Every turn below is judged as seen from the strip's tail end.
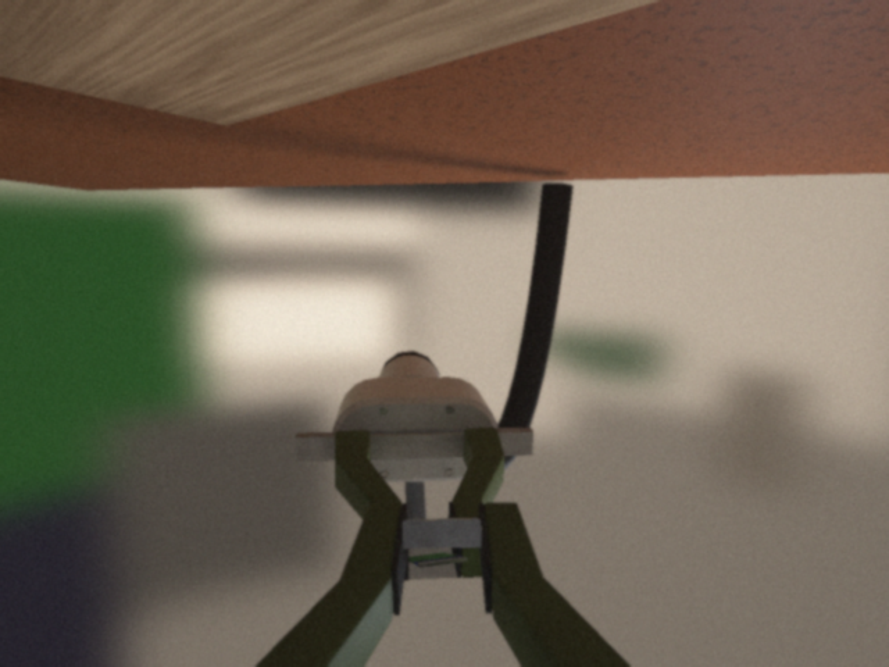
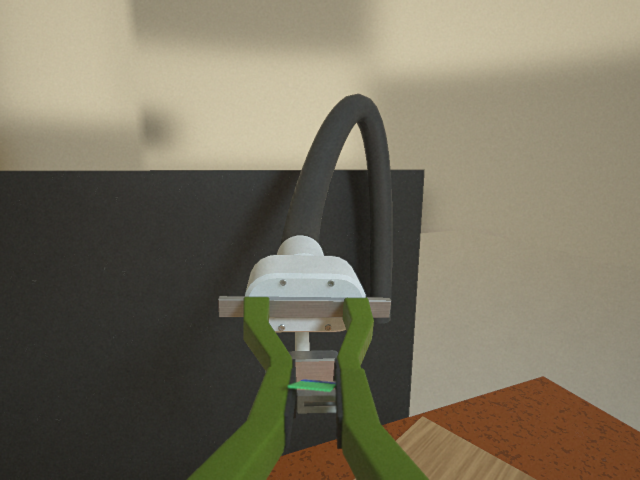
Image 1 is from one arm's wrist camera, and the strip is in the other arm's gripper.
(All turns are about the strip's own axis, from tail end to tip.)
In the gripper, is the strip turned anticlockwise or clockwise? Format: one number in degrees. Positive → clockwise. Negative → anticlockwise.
4
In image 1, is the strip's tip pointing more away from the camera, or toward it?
toward
